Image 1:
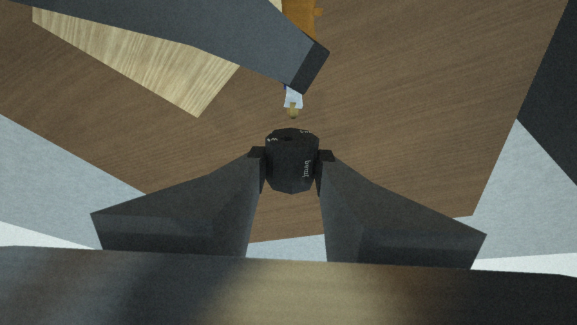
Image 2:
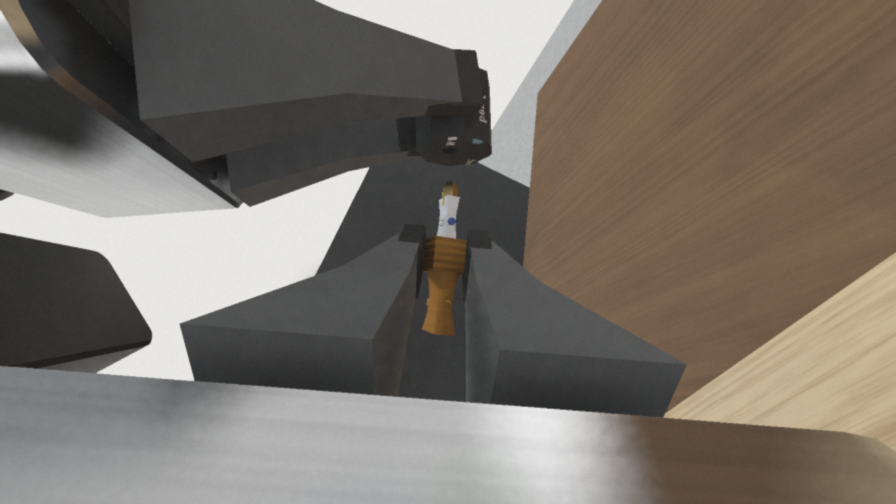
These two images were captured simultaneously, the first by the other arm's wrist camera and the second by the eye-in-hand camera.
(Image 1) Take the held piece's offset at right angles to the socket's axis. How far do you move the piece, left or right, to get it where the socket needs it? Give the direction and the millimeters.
2.5 mm left

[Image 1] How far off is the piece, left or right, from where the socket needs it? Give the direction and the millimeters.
2.5 mm right

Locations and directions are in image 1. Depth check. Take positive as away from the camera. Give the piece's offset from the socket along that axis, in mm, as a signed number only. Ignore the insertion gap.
+0.8

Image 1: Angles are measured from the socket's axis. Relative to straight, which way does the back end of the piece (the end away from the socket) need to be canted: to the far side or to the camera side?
Far side

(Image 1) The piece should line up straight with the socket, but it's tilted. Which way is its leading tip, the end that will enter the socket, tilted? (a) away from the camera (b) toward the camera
a

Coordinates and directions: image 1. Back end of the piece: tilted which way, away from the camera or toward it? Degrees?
Toward the camera, 6°

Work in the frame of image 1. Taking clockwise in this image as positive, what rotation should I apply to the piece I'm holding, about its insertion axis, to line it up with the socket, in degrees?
-11°

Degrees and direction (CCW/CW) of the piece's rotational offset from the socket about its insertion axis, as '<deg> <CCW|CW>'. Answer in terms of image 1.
11 CW
